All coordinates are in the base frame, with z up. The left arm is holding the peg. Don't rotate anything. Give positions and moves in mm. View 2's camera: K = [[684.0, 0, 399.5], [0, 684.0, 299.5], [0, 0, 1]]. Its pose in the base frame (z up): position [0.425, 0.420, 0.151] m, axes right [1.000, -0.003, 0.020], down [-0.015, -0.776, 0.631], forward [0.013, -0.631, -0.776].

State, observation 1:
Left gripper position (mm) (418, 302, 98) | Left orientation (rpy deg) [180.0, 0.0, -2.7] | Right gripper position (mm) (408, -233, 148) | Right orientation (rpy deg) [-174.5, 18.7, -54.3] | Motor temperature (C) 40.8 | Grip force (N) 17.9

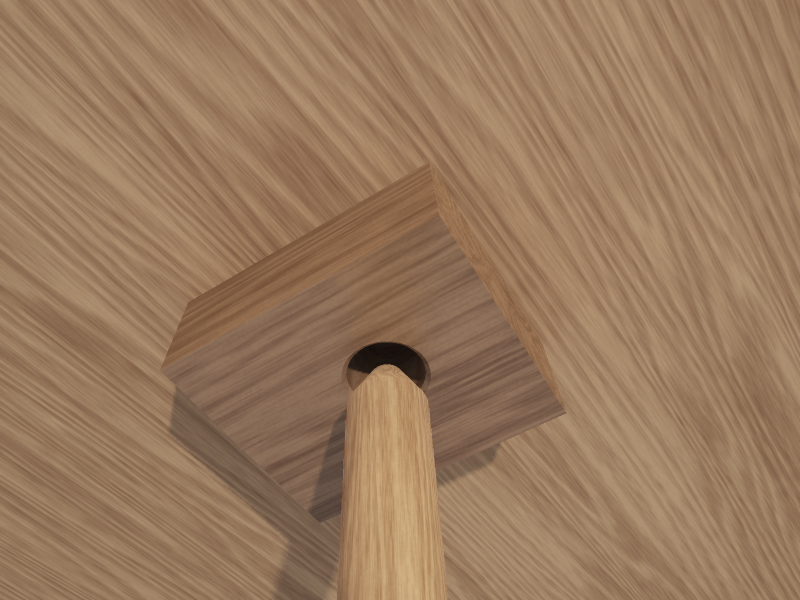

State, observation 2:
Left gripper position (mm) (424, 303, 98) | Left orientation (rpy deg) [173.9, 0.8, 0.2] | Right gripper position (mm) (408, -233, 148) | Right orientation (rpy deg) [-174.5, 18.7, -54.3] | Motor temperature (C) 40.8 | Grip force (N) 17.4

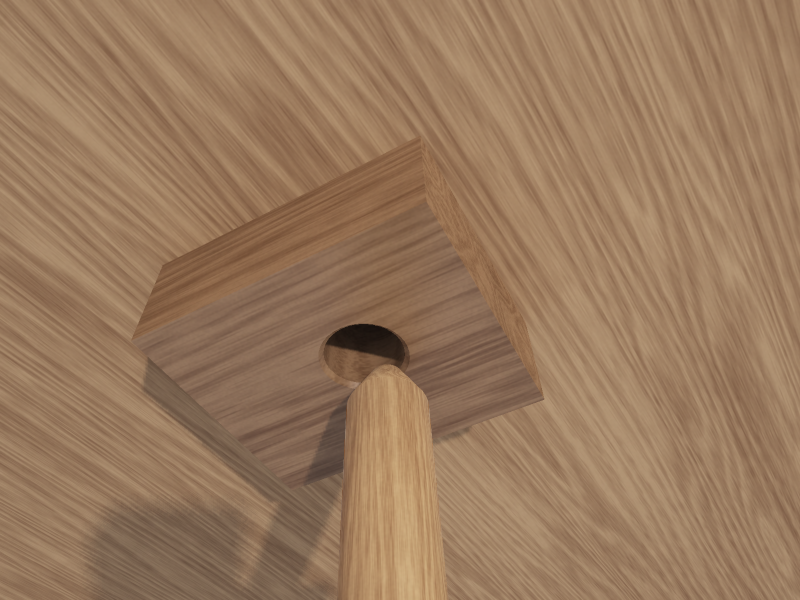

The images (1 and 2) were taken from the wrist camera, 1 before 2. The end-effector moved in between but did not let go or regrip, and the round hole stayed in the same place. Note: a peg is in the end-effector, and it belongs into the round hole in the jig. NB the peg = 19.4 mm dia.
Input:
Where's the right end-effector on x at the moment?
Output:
408 mm
